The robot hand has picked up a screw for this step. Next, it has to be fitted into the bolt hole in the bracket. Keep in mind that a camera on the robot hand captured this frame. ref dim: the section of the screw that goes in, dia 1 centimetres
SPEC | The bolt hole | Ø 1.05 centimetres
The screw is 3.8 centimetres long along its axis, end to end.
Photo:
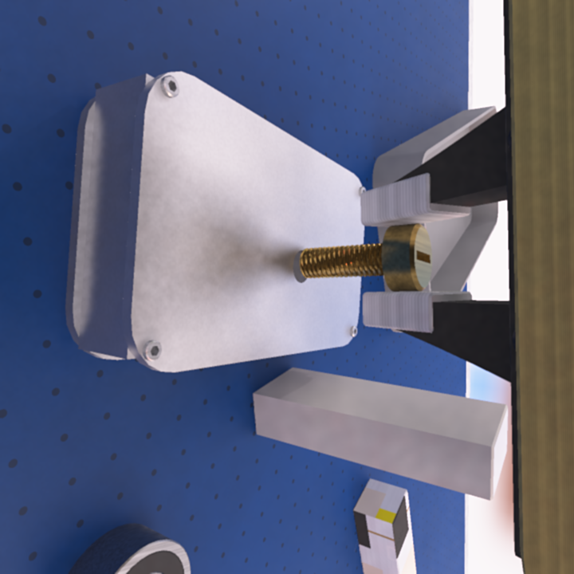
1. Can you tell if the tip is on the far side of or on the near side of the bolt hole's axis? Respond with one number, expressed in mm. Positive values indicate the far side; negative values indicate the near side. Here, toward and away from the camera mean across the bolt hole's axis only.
1
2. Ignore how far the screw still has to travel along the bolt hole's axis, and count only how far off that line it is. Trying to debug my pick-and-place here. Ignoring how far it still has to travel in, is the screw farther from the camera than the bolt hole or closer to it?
Farther
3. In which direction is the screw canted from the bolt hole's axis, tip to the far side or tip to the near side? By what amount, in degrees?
Near side, 0.1°
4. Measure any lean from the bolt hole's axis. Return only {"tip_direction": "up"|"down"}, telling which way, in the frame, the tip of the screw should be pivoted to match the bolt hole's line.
{"tip_direction": "up"}
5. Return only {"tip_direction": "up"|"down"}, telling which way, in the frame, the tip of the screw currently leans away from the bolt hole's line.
{"tip_direction": "down"}
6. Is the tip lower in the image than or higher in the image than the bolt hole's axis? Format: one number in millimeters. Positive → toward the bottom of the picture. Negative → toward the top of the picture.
-1
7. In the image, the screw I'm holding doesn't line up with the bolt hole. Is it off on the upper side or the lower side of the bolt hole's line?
upper
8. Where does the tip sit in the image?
(306, 263)
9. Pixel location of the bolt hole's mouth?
(301, 266)
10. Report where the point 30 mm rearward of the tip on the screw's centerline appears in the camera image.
(396, 258)
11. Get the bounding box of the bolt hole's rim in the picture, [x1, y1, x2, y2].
[293, 250, 310, 282]
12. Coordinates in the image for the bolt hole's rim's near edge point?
(293, 266)
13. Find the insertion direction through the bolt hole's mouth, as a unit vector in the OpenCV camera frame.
[-0.84, -0.05, 0.54]
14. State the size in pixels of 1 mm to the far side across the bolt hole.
1.6
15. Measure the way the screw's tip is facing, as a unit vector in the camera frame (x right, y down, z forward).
[-0.84, 0.02, 0.55]
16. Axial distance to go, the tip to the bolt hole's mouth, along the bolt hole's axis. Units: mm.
1 mm
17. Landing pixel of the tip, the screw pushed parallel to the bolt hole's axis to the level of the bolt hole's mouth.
(304, 263)
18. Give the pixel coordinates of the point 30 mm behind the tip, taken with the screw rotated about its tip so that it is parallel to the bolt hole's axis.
(396, 265)
